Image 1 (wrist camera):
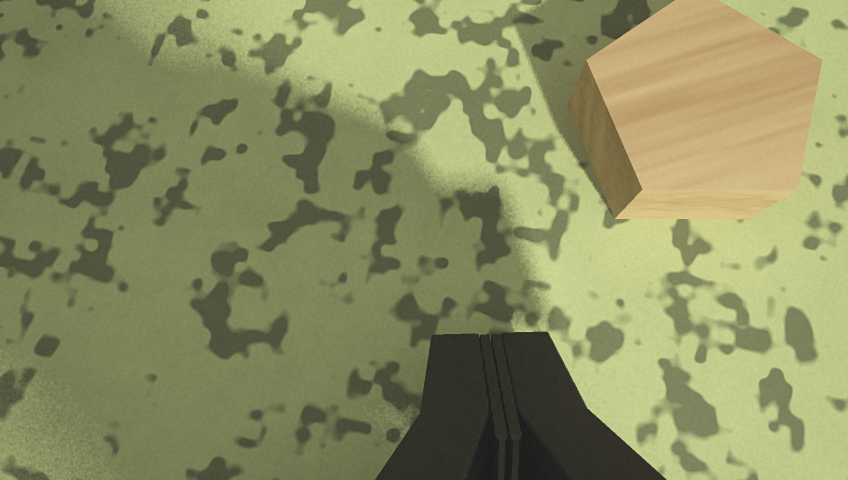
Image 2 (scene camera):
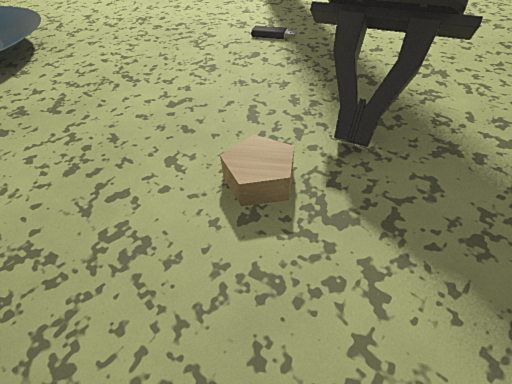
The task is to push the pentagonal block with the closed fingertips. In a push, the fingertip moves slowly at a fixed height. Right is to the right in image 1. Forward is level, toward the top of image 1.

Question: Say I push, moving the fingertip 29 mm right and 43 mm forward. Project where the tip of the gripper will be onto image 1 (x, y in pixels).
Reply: (630, 157)

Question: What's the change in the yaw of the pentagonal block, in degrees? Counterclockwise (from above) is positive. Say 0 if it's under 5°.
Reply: 0

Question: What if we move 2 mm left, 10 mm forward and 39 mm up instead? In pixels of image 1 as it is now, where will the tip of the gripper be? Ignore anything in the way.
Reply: (498, 282)

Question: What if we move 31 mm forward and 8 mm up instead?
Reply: (488, 202)
